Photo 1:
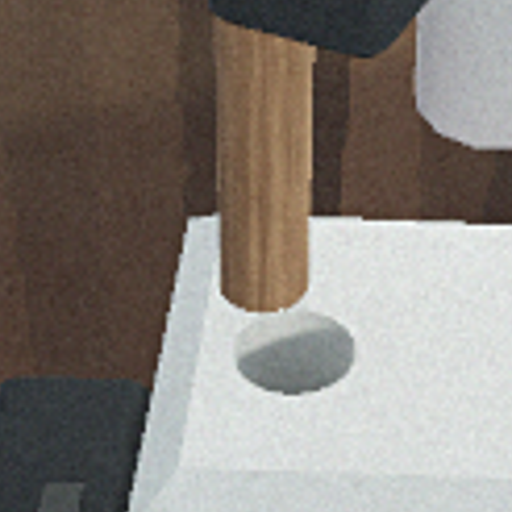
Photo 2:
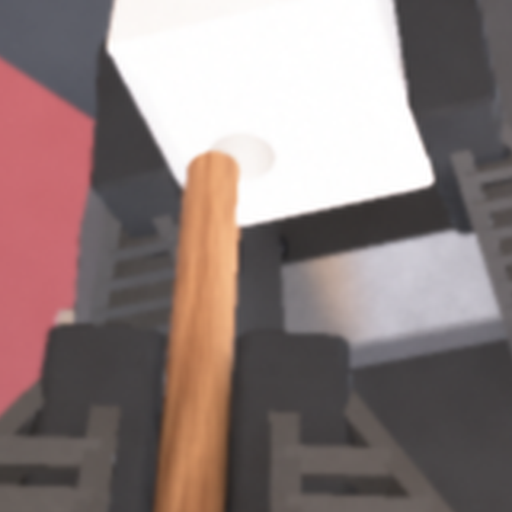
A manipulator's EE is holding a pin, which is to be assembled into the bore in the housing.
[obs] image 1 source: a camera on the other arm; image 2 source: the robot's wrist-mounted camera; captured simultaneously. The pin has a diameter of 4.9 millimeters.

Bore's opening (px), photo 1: [294, 351]
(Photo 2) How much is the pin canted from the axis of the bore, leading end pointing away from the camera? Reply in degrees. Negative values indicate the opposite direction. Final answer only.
0.1
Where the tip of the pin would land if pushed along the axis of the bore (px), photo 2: [214, 146]
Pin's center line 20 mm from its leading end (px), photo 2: [199, 361]
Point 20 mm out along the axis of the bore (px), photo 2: [233, 341]
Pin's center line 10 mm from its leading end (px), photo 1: [264, 130]
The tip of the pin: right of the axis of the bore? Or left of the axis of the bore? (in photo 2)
Left
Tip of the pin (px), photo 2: [213, 169]
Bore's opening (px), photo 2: [241, 157]
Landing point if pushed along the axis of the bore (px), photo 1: [264, 323]
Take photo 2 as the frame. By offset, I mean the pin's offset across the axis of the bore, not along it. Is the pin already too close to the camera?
Yes
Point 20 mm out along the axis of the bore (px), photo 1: [300, 35]
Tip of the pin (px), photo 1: [264, 283]
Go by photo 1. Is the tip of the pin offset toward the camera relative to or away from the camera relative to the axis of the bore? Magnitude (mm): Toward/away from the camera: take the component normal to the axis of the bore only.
2.2 mm away
